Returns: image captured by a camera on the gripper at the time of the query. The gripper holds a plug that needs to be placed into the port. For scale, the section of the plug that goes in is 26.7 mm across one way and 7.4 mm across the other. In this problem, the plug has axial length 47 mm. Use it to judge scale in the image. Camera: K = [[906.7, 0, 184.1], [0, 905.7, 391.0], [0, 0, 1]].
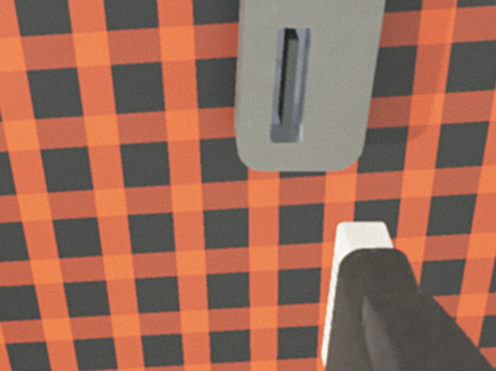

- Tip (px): [351, 292]
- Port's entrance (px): [290, 87]
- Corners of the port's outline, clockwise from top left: [278, 27], [313, 28], [301, 142], [269, 142]
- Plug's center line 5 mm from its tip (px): [356, 310]
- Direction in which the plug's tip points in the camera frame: [-0.02, -0.65, 0.76]
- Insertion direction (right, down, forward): [-0.02, -0.65, 0.76]
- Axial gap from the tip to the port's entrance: 81.4 mm
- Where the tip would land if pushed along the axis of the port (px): [295, 95]
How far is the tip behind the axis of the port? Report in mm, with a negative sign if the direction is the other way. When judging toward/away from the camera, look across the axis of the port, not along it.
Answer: 2.0
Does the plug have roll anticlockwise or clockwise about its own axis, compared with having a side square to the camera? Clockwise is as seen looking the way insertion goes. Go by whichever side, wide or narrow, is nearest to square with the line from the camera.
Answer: Clockwise
